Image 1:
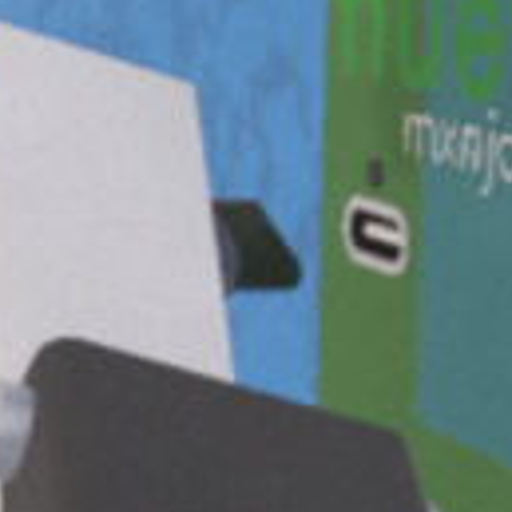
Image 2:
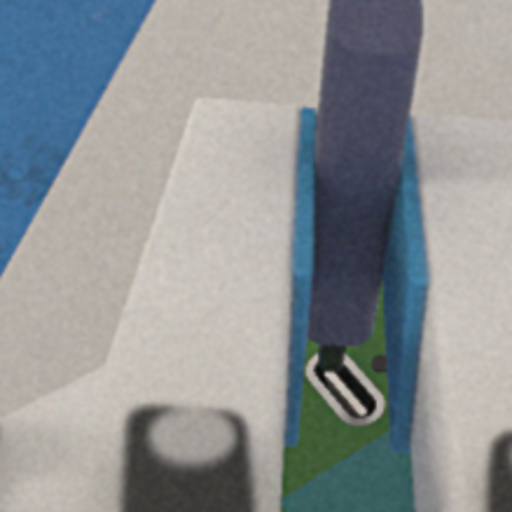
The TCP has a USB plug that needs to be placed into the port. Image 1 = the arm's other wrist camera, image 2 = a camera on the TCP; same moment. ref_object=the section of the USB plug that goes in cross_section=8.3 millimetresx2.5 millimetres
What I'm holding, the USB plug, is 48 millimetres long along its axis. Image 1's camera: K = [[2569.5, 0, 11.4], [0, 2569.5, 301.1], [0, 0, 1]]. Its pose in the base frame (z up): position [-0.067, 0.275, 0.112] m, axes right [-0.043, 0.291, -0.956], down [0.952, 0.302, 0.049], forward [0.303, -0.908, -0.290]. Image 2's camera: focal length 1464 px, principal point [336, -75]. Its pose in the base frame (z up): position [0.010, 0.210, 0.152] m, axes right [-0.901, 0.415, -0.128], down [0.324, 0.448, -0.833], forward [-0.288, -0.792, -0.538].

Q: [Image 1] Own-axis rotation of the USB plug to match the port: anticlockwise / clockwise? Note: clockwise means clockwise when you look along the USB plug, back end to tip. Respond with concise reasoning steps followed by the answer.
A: Across its tip, its midline runs from [266, 257] to [281, 231]
Matched to the port, that would run from [272, 261] to [275, 226]
So it's rolled about 35° clockwise
Answer: Anticlockwise
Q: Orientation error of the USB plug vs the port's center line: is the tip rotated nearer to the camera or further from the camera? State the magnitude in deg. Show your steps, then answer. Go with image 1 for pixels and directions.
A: If it were straight, the USB plug would be seen about 67° from end-on
It's seen about 51° from end-on
Its back end leans 67 - 51 = 16° nearer to the camera, so its tip points further from the camera
Answer: Further, 16 deg
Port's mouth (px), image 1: [375, 235]
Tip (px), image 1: [274, 244]
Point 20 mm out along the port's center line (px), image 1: [109, 247]
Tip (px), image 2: [331, 335]
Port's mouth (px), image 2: [344, 387]
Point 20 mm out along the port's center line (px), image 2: [317, 243]
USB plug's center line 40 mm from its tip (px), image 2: [367, 66]
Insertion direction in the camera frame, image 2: [0.13, 0.83, 0.54]
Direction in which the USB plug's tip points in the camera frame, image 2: [-0.07, 0.72, 0.69]
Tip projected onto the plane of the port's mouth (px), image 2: [342, 388]
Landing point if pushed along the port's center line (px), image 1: [375, 239]
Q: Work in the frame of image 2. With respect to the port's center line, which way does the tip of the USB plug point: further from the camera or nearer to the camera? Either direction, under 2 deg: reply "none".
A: Further
